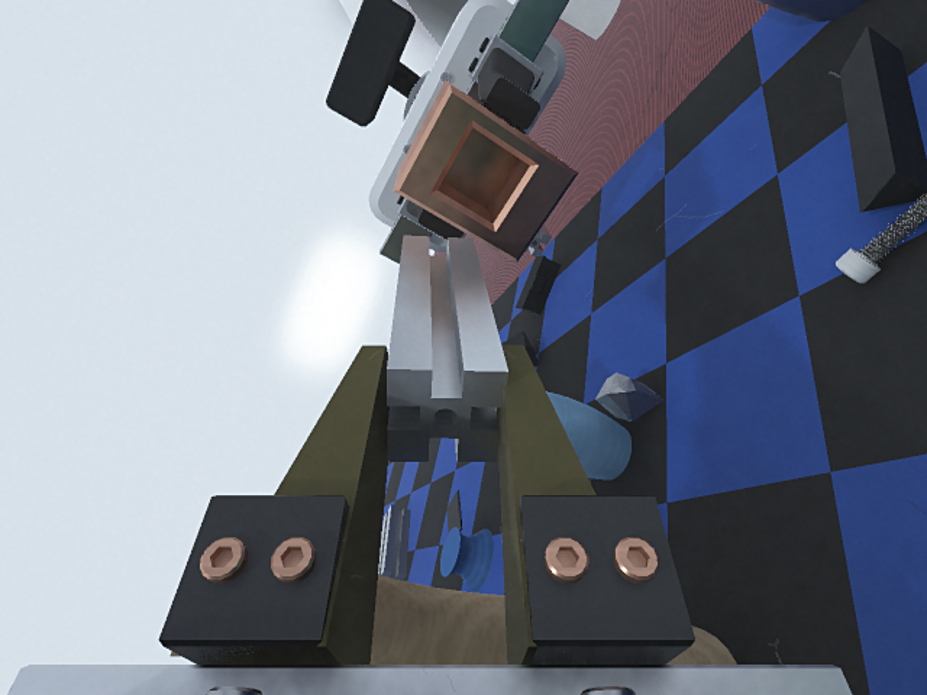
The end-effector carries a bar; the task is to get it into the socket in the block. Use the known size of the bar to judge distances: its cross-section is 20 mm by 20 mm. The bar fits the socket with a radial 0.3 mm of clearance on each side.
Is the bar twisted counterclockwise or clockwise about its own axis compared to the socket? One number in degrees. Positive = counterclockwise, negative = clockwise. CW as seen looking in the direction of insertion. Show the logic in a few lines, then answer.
Across its tip, its midline runs from (403, 268) to (470, 271)
Matched to the socket, that would run from (407, 253) to (465, 285)
So it's rolled about 28° counterclockwise
Final answer: +28
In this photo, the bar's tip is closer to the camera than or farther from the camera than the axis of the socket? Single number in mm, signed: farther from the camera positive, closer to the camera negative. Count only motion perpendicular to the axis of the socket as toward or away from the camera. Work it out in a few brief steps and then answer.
Tip at (436, 269), socket at (484, 179)
Gap along the axis ≈ 15.9 mm
Pushed straight in, it lands at (435, 251)
Its miss has a component of 60.0 px farther from the camera
Scale that way ≈ 3.17 px/mm
Offset = 60.0 / 3.17 = 18.9 mm
Final answer: +18.9
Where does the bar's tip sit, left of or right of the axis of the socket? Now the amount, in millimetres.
left, 19.5 mm
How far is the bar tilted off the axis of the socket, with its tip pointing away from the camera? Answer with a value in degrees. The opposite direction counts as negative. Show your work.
If it were straight, the bar would be seen about 21° from end-on
It's seen about 21° from end-on
Its tail end leans 21 - 21 = 0°
Final answer: 0
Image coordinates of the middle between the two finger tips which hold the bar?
(444, 368)
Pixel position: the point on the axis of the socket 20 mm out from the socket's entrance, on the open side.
(491, 194)
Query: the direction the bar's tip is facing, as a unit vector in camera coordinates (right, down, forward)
[-0.07, -0.50, 0.86]
